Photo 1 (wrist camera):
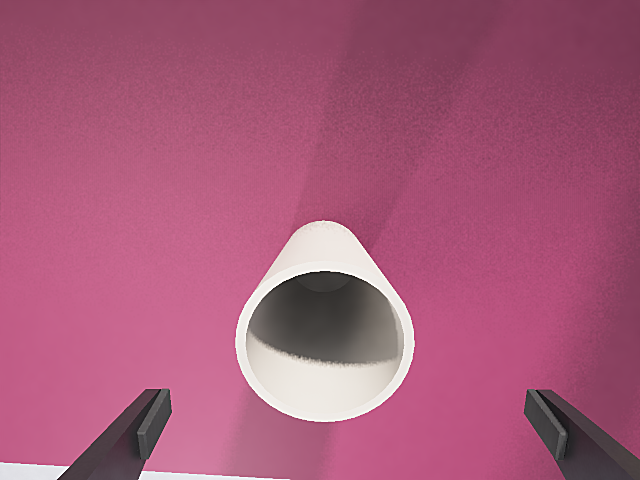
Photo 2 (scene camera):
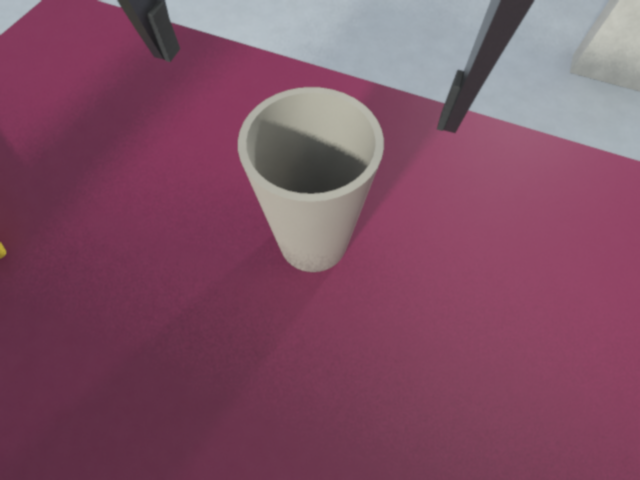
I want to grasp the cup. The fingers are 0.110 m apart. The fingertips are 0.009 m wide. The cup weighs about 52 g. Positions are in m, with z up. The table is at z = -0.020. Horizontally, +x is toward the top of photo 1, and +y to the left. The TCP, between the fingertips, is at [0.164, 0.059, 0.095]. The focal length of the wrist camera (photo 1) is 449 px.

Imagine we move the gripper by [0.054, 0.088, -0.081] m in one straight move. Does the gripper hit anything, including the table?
Yes

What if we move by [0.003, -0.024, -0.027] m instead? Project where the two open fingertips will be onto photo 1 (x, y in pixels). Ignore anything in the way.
[258, 347] and [558, 348]
